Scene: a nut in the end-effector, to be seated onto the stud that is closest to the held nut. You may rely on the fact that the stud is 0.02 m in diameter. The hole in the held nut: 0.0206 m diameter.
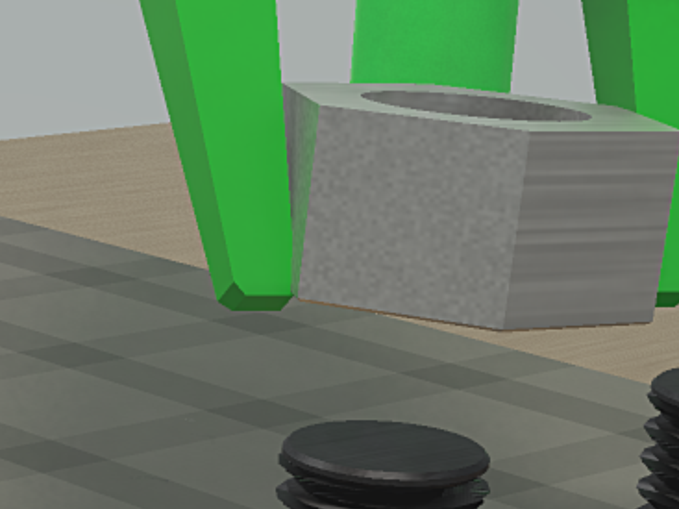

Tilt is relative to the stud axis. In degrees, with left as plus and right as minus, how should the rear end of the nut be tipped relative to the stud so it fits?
+2.1°

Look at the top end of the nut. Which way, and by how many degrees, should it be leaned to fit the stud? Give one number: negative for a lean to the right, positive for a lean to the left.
+2.1°

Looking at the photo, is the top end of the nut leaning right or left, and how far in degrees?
Right, 2.1°

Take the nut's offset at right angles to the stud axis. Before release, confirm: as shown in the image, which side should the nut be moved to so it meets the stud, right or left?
Left

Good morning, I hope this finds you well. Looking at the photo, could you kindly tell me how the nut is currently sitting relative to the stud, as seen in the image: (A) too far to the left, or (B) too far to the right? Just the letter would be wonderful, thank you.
B

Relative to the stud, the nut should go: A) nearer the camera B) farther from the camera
A

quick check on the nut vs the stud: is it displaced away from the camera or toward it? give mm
away from the camera, 1.7 mm

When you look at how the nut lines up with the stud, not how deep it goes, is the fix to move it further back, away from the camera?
No

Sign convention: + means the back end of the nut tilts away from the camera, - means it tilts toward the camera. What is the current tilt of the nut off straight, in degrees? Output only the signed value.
+3.0

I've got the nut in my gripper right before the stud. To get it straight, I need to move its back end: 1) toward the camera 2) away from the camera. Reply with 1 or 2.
1

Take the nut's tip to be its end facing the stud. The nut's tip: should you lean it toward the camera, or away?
away
